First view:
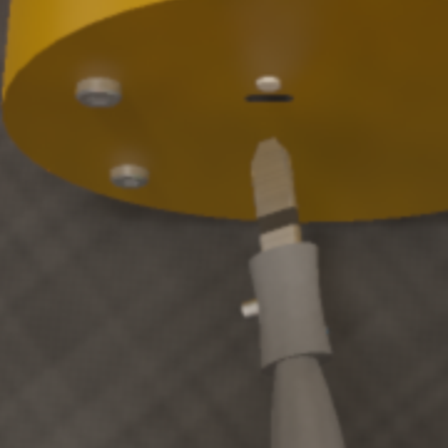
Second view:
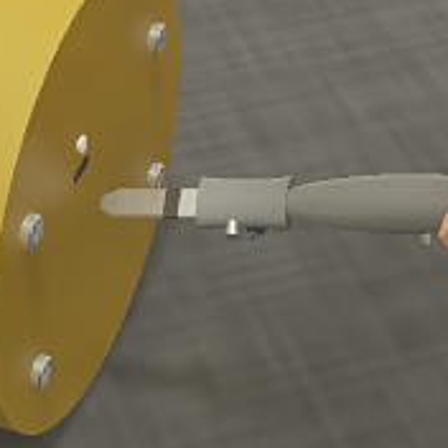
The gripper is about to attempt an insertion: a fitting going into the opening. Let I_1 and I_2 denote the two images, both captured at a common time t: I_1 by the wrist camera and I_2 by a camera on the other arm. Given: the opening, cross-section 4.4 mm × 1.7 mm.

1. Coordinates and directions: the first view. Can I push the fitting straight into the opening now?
No. Tilt the fitting's back end 6° left and 12° to the far side, pivoting on its tip. Turn it 24° clockwise, as seen from its back end. Move the fitting 0.0043 m to the near side. Then push it straight in.
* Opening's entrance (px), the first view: (268, 98)
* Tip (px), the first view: (267, 141)
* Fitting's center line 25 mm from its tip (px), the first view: (300, 392)
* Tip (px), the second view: (101, 203)
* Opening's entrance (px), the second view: (81, 169)
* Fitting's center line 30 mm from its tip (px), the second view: (358, 203)
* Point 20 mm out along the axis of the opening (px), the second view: (246, 210)
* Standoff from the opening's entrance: 0.0025 m
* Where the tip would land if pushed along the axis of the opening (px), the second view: (81, 198)
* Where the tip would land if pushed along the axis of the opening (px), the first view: (267, 116)
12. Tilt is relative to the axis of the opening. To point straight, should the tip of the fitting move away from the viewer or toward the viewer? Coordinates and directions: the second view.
toward
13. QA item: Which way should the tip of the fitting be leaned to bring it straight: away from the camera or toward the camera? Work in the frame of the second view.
The tip should be leaned 4° toward the camera.
